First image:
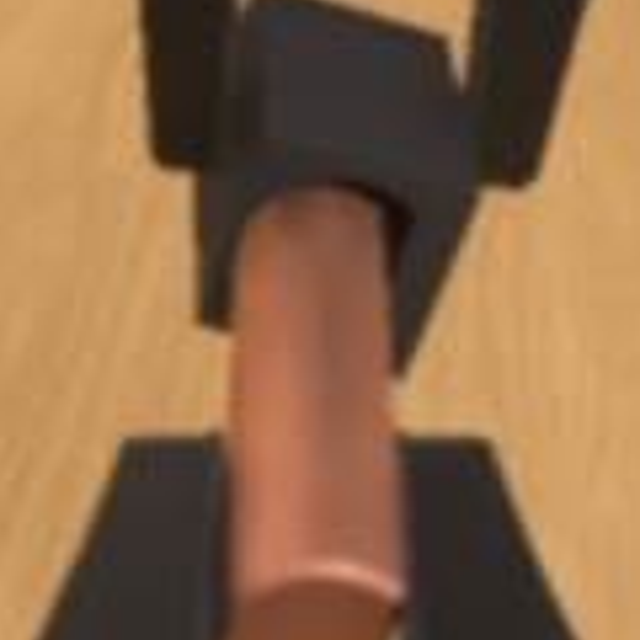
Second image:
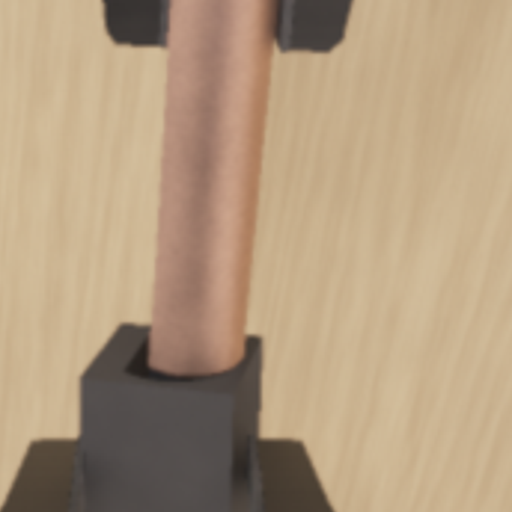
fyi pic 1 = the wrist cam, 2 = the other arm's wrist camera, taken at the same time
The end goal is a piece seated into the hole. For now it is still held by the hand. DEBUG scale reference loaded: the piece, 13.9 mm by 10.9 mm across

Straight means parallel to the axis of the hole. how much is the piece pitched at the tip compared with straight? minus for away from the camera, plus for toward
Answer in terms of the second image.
-6°
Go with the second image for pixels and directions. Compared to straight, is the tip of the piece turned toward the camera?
No
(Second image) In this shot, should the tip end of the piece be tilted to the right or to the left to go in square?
It should be tilted to the right.
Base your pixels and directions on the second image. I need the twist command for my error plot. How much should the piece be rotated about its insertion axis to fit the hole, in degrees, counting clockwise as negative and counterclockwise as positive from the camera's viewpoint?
-7°
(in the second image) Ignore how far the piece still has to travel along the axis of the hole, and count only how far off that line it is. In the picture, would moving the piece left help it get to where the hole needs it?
Yes
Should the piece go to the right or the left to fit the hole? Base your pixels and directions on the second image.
It should go to the left.
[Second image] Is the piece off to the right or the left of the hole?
It's off to the right.
